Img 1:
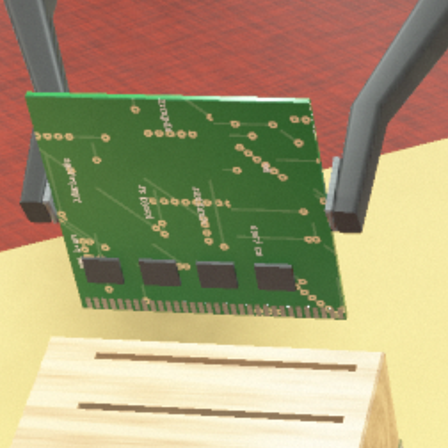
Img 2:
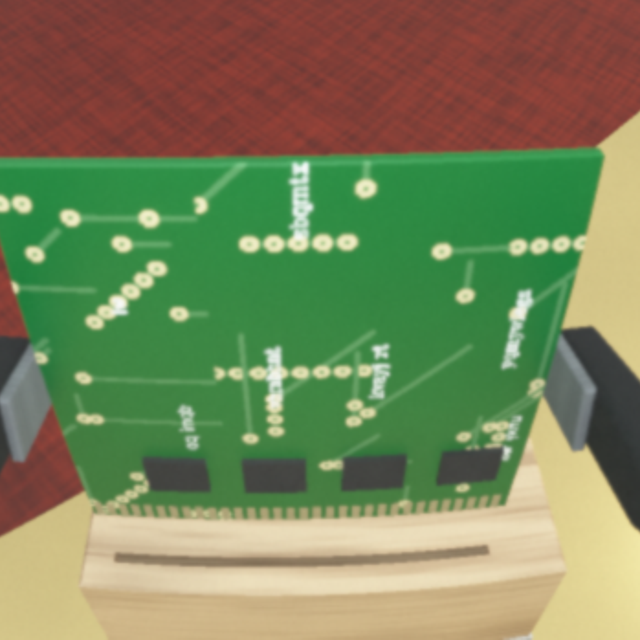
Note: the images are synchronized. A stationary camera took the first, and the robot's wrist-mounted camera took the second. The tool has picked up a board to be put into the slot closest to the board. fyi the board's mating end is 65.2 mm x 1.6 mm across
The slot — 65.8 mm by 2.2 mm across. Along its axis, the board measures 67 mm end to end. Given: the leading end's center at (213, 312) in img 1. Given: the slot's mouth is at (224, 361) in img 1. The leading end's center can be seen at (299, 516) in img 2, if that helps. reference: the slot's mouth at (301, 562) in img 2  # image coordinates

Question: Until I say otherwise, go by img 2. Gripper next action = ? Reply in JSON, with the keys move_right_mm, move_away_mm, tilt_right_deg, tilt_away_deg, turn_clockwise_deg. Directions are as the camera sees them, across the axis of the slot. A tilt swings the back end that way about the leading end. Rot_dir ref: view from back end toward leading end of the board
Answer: {"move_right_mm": 0.1, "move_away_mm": 0.1, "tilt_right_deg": 0, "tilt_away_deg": 0, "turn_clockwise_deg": 0}
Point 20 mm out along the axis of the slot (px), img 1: (211, 303)
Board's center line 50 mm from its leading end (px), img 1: (178, 154)
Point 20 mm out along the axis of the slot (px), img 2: (300, 505)
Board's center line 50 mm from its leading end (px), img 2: (294, 287)
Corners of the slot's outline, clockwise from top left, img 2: (118, 552), (484, 544), (486, 554), (117, 562)
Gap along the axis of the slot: 16.8 mm
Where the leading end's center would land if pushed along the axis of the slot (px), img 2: (301, 562)
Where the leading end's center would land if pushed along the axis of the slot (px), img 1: (224, 361)
